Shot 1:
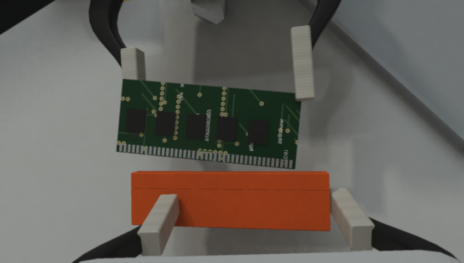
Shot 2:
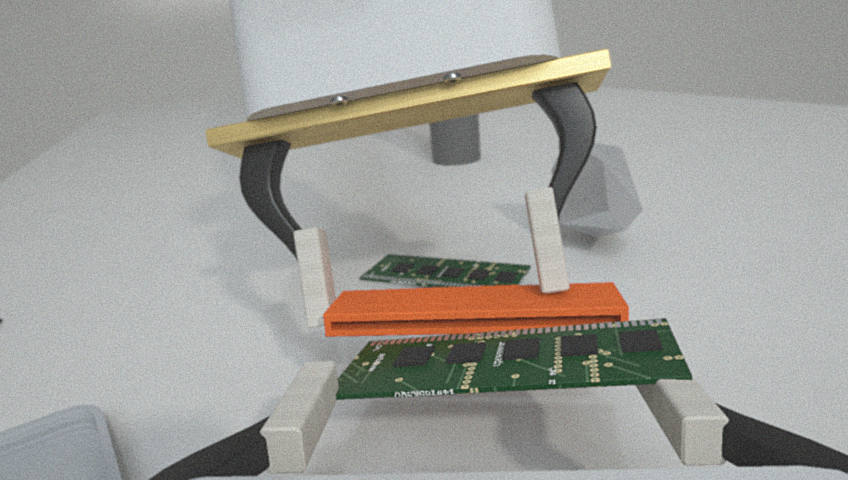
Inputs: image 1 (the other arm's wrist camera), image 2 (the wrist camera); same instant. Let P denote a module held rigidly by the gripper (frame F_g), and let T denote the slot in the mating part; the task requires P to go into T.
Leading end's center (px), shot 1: [204, 160]
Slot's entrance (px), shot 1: [226, 171]
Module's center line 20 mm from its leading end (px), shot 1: [208, 116]
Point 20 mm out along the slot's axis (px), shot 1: [225, 127]
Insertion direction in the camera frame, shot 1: [0.02, 1.00, -0.02]
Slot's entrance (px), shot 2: [470, 322]
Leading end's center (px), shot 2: [507, 332]
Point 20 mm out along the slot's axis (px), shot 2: [467, 350]
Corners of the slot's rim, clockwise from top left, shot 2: [333, 321], [617, 314], [617, 323], [334, 330]
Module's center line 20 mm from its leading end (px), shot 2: [499, 363]
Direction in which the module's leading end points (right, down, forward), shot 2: [0.24, -0.22, 0.95]
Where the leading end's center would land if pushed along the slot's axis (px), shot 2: [507, 326]
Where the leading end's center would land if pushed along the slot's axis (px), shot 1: [204, 171]
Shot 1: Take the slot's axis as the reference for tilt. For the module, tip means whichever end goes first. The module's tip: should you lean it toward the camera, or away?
toward
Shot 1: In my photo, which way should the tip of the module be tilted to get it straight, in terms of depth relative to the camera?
Toward the camera
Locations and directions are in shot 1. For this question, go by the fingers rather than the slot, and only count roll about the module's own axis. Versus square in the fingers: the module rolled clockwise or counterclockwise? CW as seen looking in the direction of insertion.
Counterclockwise
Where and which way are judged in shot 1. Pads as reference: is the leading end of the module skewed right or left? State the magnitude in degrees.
9° left
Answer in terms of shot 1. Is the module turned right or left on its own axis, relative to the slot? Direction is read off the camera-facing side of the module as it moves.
Right
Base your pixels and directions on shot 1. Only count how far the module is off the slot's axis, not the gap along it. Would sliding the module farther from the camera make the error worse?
Yes
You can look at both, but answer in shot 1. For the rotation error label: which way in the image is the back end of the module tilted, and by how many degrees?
Right, 6°
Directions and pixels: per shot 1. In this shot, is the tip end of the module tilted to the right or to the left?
It's tilted to the left.
